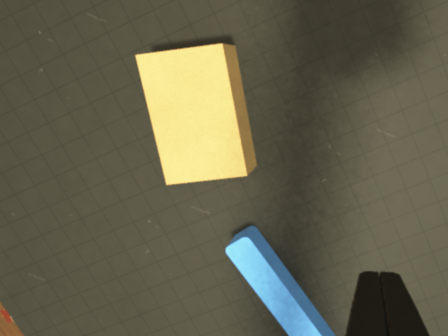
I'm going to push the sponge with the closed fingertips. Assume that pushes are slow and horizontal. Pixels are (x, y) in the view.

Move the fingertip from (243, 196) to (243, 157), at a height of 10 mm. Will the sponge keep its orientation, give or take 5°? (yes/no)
no

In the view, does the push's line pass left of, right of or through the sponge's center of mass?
Right of it

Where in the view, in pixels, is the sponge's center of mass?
(201, 114)

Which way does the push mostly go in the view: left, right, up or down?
up
